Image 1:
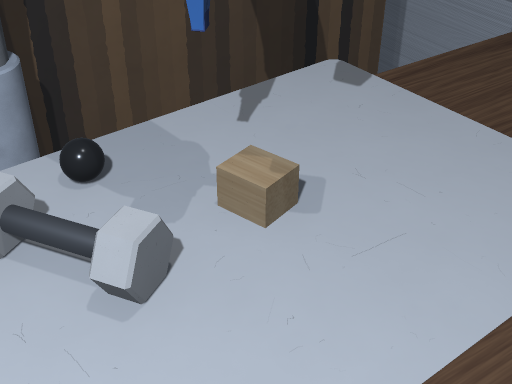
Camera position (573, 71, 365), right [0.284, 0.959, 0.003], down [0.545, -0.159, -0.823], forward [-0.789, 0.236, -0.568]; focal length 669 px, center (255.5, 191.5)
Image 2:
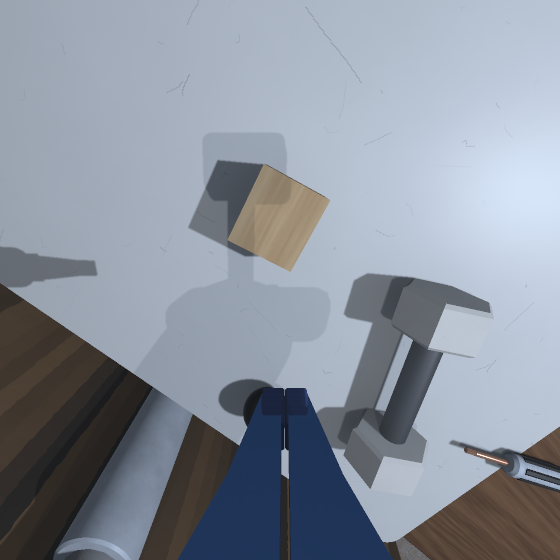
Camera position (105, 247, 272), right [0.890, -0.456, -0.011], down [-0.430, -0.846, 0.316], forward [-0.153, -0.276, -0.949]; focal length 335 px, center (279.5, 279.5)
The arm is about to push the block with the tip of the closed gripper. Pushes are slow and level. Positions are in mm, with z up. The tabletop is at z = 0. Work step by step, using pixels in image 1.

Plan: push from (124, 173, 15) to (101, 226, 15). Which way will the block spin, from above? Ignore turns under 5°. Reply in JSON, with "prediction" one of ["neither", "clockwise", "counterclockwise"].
Center of mass: (257, 185)
Path: (219, 223) to (270, 198)
Looking along the push, its line passes 17 mm right of the center of mass.
Pushing on the right turns it counterclockwise.
Answer: {"prediction": "counterclockwise"}
